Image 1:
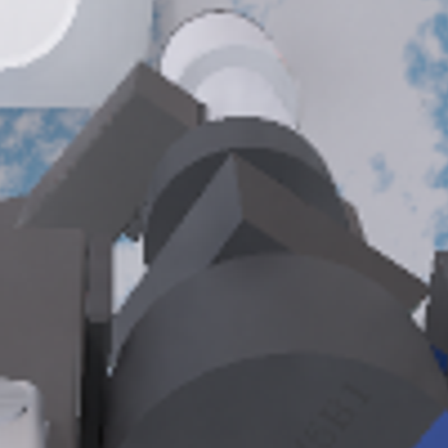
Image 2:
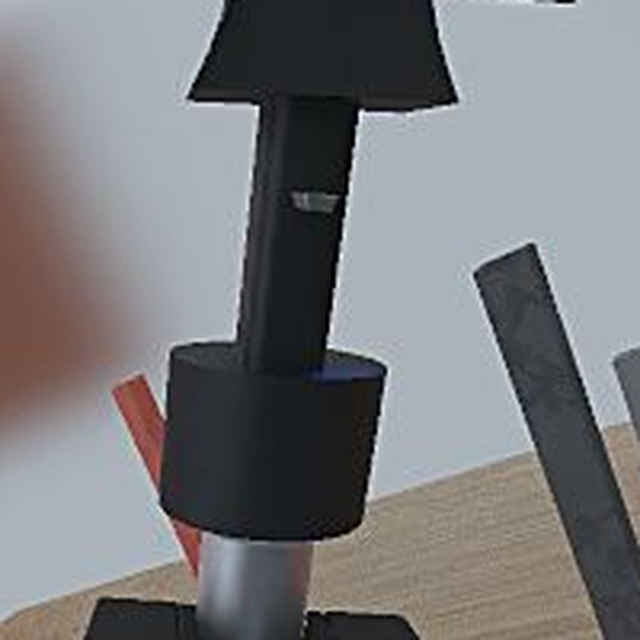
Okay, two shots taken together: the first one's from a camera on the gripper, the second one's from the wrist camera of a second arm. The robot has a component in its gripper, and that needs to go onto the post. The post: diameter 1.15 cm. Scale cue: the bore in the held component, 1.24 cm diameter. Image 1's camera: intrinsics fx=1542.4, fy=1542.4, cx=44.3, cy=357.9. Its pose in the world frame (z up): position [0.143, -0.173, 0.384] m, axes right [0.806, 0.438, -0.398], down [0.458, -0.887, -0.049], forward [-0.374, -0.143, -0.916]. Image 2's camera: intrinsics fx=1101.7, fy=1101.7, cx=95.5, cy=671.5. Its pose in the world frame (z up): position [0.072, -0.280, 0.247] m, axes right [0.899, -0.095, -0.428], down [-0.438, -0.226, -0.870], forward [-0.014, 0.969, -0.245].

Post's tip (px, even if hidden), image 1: (262, 178)
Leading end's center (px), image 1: (240, 209)
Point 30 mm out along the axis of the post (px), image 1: (290, 246)
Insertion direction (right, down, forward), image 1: [0.05, -0.31, 0.95]
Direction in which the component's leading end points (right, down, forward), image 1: [0.08, -0.35, 0.93]
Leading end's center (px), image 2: (259, 510)
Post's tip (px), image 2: (258, 530)
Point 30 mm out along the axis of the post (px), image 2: (293, 213)
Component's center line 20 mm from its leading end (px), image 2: (284, 297)
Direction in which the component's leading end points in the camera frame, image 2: [-0.05, 0.90, 0.42]
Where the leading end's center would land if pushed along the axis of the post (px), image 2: (256, 539)
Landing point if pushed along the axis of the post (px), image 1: (238, 203)

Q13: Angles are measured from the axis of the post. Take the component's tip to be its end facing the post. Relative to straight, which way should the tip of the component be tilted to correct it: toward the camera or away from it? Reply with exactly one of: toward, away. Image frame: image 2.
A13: toward

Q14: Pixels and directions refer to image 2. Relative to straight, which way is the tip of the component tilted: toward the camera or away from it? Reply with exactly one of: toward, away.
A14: away

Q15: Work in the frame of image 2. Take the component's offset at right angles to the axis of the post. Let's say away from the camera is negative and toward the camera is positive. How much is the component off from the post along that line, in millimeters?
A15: +3.6 mm

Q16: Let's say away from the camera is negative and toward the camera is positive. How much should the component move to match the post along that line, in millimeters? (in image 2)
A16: -3.6 mm

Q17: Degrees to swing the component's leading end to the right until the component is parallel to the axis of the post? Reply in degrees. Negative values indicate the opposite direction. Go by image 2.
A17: 1

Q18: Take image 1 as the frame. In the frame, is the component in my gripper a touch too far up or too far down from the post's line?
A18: down

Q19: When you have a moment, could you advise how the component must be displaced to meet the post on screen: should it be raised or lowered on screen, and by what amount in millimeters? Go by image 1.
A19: Raised, 2.7 mm
